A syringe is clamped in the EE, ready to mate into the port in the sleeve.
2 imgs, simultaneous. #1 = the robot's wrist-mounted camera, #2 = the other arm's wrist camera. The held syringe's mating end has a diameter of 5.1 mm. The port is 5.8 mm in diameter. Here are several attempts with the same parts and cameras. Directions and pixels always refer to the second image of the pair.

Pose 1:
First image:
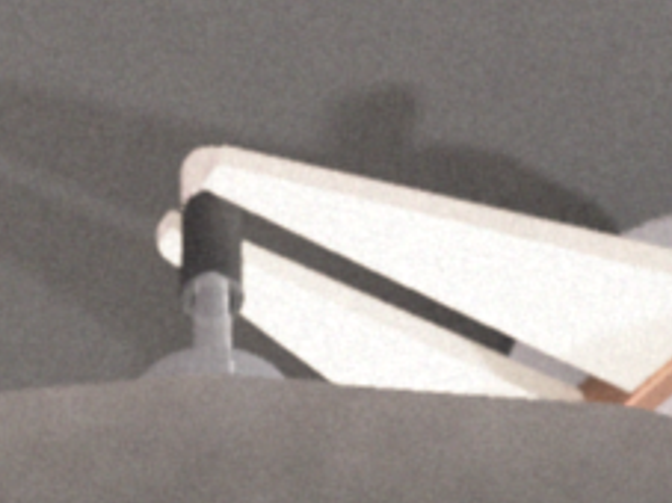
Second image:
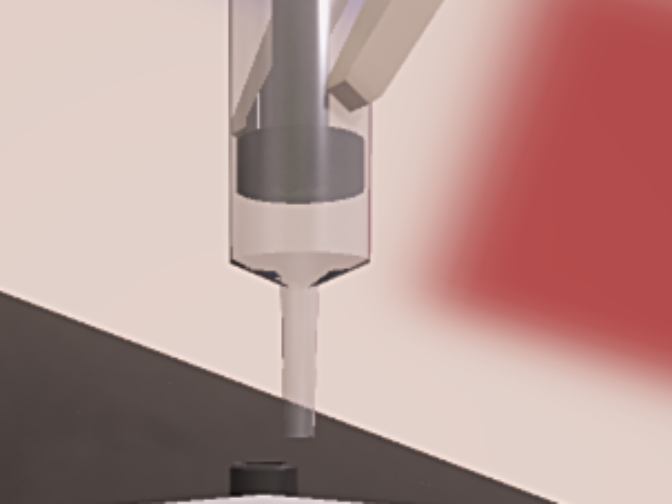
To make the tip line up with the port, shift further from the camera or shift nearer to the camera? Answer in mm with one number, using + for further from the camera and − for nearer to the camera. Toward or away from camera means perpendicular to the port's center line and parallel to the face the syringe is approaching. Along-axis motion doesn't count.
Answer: -3
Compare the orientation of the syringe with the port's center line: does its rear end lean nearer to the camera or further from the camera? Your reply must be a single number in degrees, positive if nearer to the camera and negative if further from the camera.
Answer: 0
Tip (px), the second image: [299, 436]
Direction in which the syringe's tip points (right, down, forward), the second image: [0.00, 1.00, 0.09]
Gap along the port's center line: 3 mm

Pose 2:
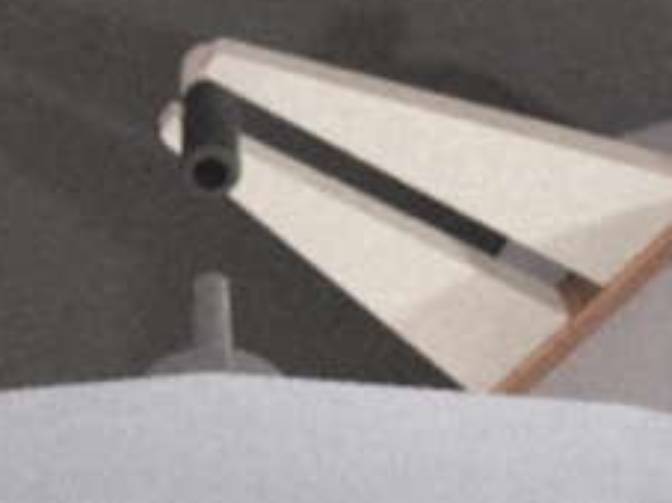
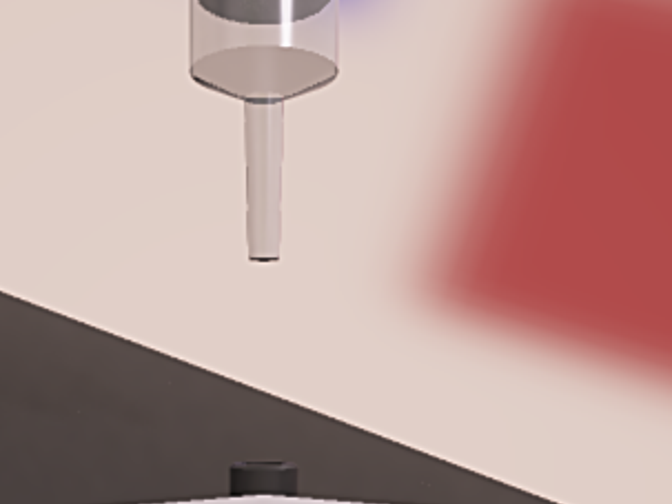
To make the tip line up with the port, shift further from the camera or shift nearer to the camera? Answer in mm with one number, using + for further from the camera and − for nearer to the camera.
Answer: 0
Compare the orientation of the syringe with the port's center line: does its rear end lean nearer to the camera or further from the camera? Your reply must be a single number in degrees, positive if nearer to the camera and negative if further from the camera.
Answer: 0
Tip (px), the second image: [263, 259]
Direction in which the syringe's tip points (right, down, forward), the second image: [0.00, 1.00, 0.09]
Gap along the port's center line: 26 mm

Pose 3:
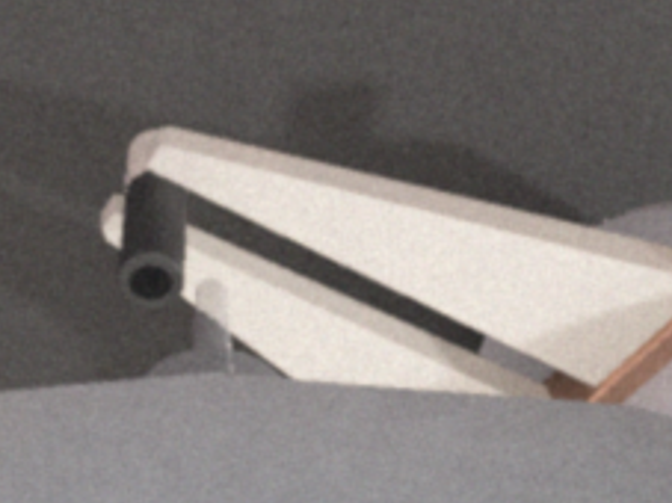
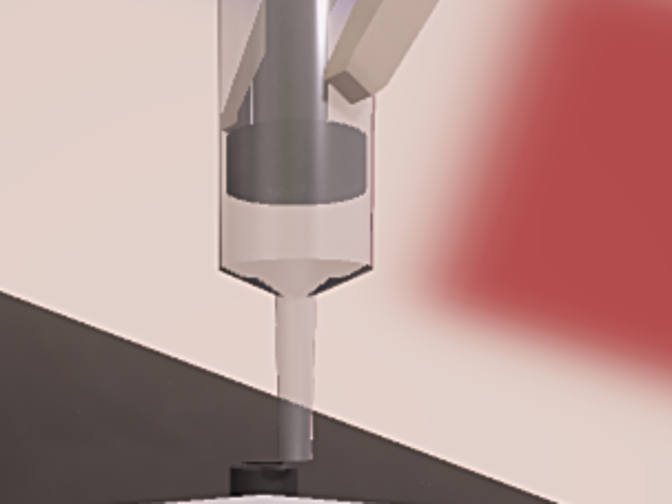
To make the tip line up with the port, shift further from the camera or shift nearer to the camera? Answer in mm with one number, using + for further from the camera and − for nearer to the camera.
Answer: +7
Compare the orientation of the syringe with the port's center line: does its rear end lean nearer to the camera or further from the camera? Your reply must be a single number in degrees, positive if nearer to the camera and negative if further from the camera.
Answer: 0
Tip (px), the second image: [295, 459]
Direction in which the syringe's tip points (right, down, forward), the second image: [0.00, 1.00, 0.09]
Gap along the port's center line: 1 mm

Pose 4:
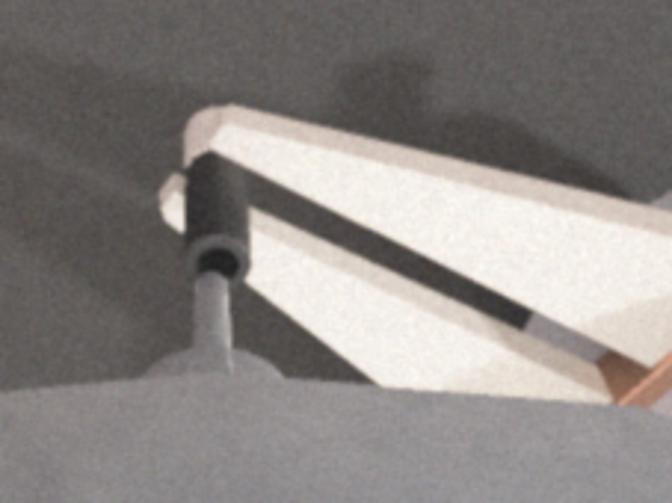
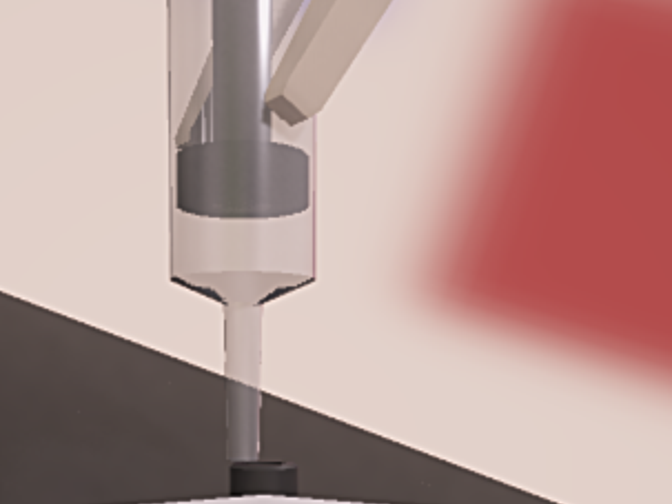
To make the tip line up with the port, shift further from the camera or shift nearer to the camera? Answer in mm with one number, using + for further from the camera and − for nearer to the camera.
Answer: +1
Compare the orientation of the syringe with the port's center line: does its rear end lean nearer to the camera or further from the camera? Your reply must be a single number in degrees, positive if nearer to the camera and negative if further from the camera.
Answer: 0
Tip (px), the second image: [243, 459]
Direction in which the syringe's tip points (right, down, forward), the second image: [0.00, 1.00, 0.09]
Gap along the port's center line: 1 mm
